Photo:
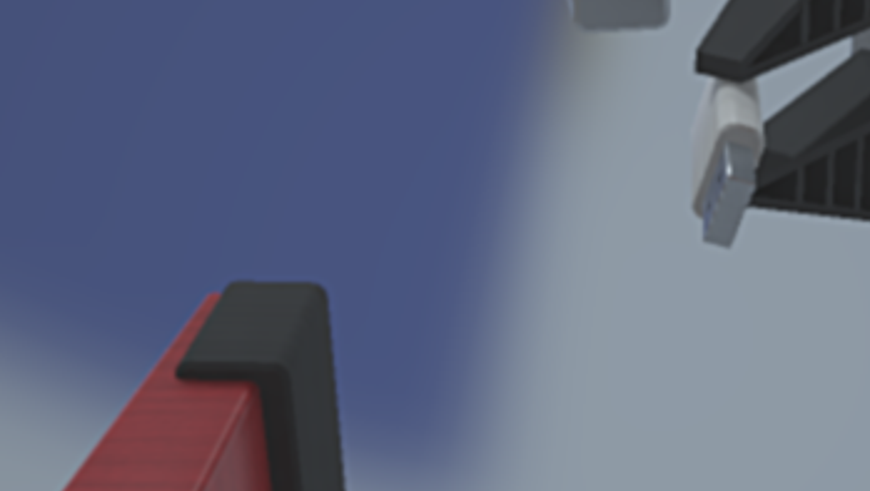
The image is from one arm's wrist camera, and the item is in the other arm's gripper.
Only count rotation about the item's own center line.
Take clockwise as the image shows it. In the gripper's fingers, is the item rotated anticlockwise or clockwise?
clockwise

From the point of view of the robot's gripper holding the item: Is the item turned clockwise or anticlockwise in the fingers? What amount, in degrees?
anticlockwise, 18.4°

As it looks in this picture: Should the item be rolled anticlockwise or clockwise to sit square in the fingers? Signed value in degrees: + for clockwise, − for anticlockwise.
-18.4

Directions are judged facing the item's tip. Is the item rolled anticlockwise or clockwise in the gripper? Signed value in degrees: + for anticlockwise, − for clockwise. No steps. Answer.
-18.4
